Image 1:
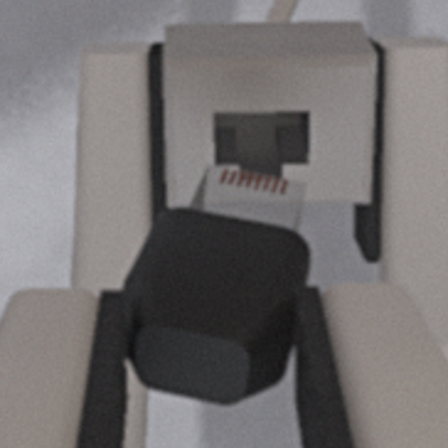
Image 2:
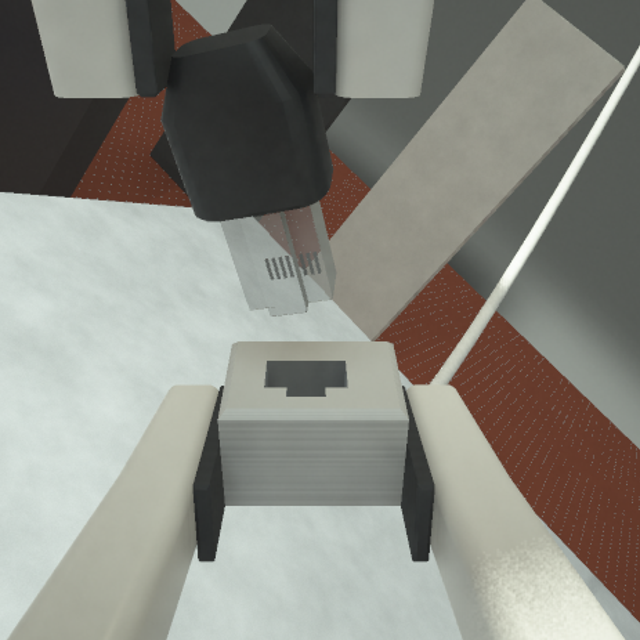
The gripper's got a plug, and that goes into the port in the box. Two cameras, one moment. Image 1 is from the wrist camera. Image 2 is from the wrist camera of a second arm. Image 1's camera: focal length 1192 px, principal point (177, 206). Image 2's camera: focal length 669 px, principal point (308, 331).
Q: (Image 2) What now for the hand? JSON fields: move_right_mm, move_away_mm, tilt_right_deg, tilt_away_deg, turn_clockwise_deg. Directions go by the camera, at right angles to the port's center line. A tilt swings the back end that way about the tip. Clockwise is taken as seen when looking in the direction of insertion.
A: {"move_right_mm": 1.7, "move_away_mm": 1.7, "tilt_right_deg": 13, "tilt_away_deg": 5, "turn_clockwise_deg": -7}
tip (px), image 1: (254, 196)
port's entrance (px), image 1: (261, 138)
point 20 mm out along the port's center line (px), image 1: (271, 201)
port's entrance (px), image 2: (306, 373)
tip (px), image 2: (294, 292)
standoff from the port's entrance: 15 mm
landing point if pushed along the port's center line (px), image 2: (295, 380)
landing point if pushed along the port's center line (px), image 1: (248, 151)
